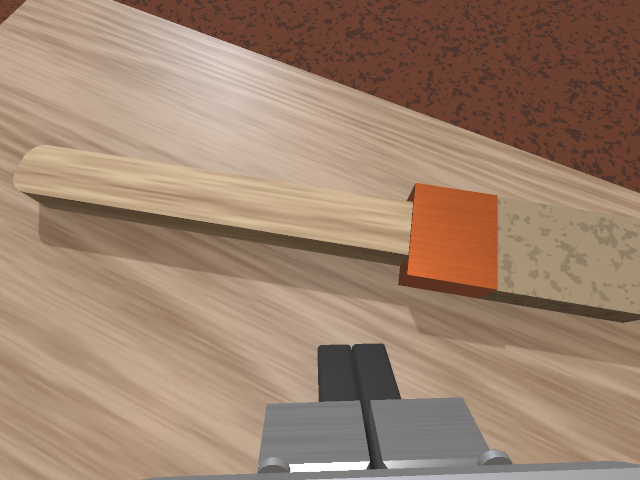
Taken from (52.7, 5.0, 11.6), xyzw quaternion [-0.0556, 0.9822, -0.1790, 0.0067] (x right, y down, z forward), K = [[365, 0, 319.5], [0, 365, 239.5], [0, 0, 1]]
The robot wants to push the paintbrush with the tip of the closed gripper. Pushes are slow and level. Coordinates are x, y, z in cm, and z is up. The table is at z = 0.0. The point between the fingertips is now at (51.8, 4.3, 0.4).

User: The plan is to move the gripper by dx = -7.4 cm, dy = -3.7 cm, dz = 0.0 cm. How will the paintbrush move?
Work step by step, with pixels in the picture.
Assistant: The push goes from (350, 357) to (590, 265).
In the picture, it goes mostly right.
The center of mass is at (358, 226).
The push's line passes below the center of mass.
Pushing right, below the center of mass, turns it counterclockwise.
Answer: It slides, and turns counterclockwise by about 10° (seen from above).
